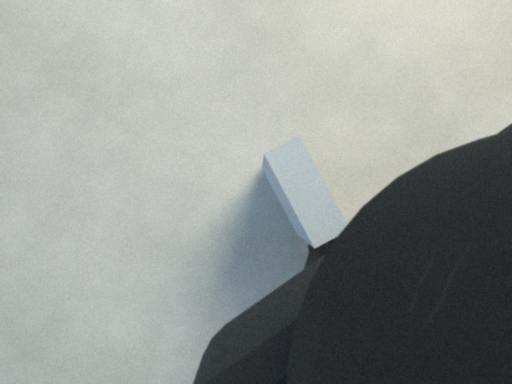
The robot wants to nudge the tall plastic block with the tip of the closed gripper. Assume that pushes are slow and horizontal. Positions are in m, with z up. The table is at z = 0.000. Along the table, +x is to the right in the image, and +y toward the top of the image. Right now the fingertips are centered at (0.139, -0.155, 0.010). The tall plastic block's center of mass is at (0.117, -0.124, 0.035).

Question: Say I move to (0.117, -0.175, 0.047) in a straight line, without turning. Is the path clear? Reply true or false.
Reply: true
